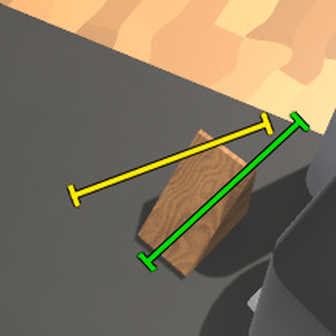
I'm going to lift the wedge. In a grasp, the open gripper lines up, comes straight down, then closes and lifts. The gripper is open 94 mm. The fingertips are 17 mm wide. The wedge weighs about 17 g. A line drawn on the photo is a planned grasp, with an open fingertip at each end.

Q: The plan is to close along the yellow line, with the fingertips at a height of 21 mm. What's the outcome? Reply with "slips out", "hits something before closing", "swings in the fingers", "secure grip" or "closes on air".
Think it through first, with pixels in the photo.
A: Open fingertips: (73, 195) and (267, 123)
Way in: clear.
The fingers overlap it by 17 mm from their tips.
They meet a corner or a slope.
That's too steep for friction to hold.
Answer: slips out
